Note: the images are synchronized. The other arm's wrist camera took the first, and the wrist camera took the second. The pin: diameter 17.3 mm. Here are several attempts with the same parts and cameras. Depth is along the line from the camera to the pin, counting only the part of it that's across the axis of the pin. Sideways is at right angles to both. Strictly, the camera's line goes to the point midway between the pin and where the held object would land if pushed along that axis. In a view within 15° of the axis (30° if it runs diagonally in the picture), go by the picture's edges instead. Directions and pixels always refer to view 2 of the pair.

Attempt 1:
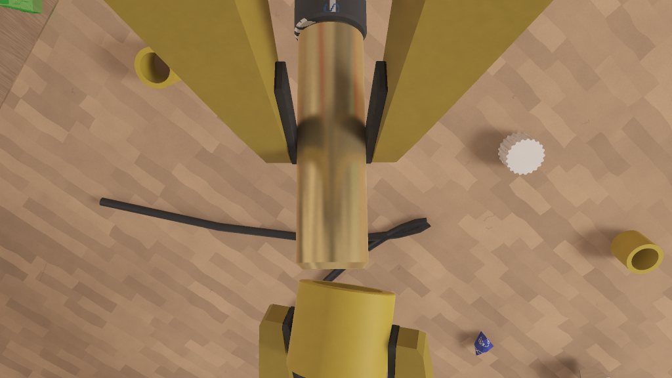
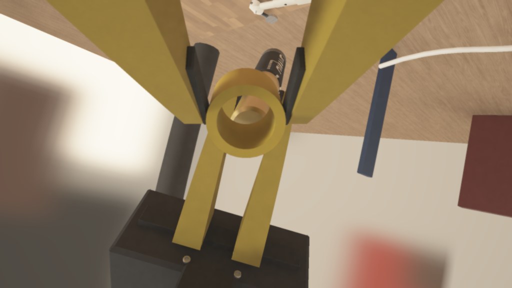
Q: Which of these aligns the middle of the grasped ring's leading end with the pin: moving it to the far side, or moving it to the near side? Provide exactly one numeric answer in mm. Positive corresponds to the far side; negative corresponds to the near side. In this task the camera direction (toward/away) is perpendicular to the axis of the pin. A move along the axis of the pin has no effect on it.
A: +11
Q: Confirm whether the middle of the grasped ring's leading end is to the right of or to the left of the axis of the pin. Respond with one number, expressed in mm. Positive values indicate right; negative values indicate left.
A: -5
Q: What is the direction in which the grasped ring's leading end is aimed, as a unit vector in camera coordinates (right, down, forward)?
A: [-0.03, -0.46, 0.89]
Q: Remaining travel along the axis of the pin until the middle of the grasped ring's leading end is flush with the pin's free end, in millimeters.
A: 4 mm

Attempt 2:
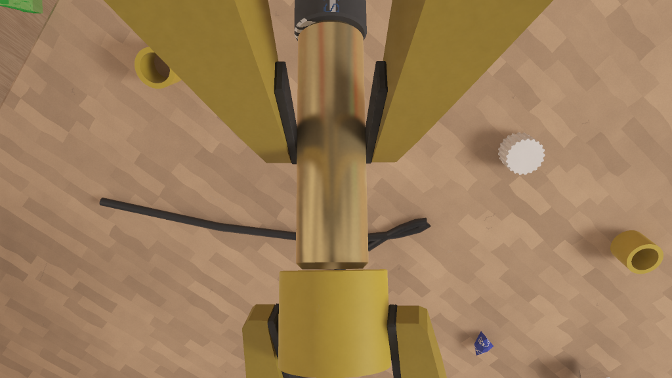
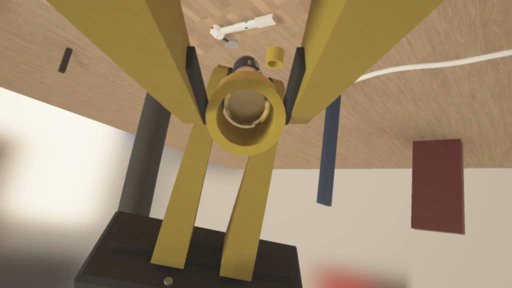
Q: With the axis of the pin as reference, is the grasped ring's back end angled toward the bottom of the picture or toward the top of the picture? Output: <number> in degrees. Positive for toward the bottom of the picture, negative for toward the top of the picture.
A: 0.0
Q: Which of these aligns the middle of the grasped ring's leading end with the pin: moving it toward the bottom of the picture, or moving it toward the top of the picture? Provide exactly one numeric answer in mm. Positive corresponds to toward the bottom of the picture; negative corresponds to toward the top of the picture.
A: 0
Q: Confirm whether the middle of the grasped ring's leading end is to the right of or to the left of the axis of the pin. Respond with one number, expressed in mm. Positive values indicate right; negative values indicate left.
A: 0
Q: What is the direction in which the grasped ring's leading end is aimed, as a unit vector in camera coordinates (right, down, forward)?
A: [-0.02, -0.33, 0.94]
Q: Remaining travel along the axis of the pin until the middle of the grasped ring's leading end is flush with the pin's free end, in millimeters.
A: 0 mm

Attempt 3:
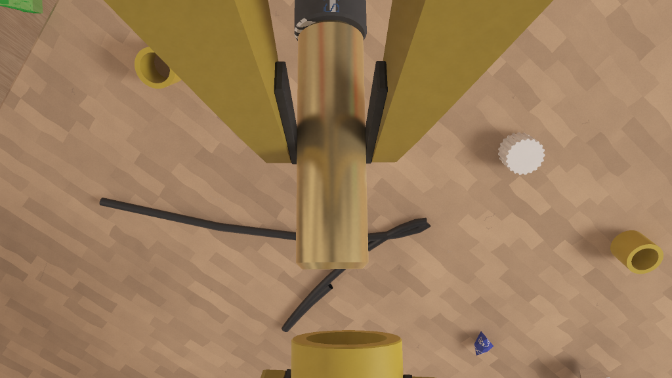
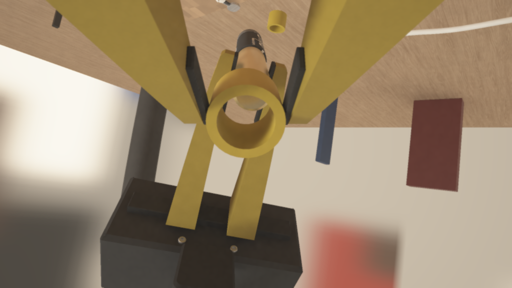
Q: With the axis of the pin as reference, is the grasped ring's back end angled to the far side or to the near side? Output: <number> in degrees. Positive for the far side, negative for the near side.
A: 0.0
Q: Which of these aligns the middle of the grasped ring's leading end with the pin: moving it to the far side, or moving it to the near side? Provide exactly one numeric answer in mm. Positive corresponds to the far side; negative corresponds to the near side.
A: +2
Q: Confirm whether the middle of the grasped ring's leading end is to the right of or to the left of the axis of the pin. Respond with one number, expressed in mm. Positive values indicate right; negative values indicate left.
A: -3
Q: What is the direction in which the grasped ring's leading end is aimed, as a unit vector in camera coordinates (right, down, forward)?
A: [-0.03, -0.46, 0.89]
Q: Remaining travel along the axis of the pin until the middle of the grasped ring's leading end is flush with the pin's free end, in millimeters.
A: 16 mm

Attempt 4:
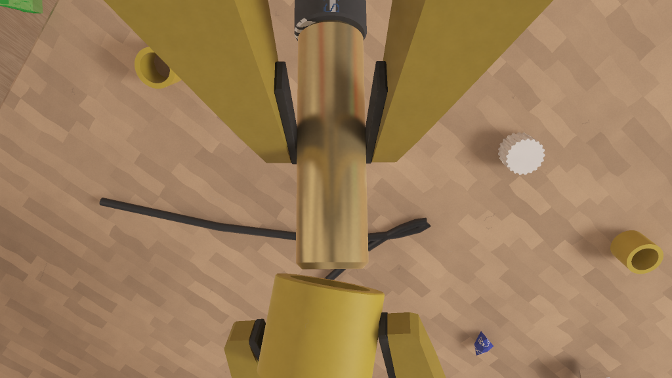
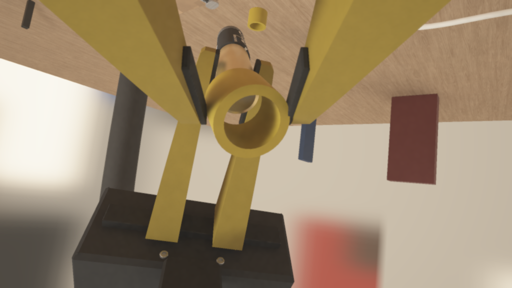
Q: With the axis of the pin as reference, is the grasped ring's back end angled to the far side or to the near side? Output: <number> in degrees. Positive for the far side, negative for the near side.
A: +1.3
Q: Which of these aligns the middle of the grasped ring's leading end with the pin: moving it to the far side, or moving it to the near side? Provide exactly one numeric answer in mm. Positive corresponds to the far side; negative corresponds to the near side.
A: -2
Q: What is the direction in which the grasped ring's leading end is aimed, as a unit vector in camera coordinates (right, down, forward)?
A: [-0.27, -0.45, 0.85]
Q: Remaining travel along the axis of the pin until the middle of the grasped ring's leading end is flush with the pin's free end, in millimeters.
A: 3 mm

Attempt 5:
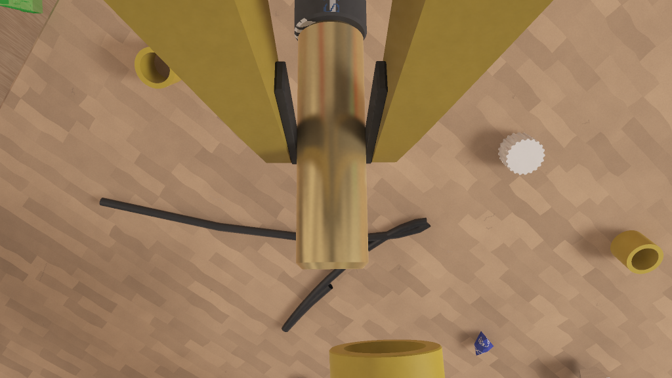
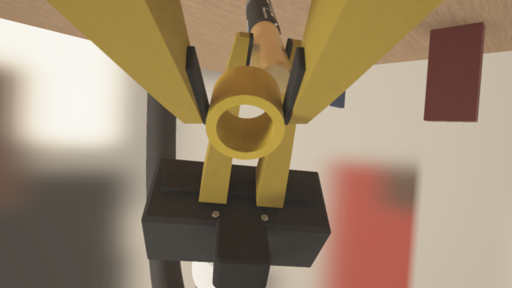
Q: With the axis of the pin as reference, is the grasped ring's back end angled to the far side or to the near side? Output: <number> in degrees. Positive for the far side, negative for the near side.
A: +1.5
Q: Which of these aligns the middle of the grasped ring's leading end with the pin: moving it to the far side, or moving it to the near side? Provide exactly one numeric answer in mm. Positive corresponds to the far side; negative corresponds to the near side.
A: +3
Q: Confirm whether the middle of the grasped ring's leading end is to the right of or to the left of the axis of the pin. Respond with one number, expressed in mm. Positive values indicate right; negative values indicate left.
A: -11
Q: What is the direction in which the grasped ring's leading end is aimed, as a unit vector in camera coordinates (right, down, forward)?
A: [0.00, -0.62, 0.79]
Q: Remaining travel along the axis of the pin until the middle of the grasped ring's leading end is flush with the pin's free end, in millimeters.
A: 18 mm

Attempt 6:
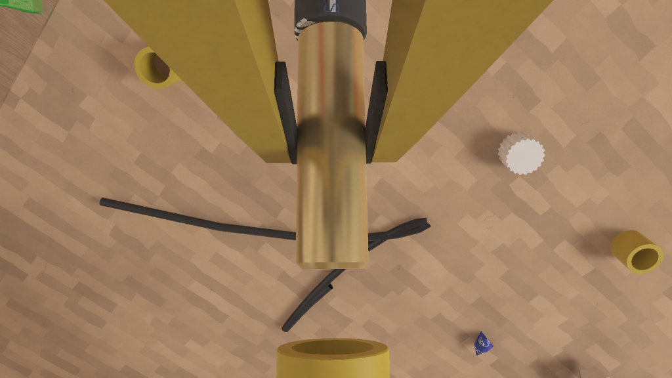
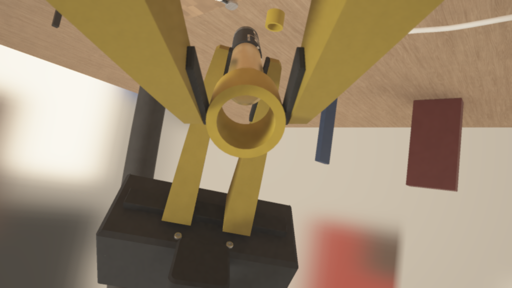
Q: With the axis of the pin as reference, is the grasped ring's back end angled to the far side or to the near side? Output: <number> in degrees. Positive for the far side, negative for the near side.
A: 0.0
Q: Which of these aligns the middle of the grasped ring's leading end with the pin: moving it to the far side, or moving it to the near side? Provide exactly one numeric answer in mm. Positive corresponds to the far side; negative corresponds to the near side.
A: 0
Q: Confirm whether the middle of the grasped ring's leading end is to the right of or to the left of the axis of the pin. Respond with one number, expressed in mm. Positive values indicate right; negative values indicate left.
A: 0
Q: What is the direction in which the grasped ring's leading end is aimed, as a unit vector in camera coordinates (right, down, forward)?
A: [-0.03, -0.46, 0.89]
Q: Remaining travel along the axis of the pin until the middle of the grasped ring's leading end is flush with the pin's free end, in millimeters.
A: 17 mm
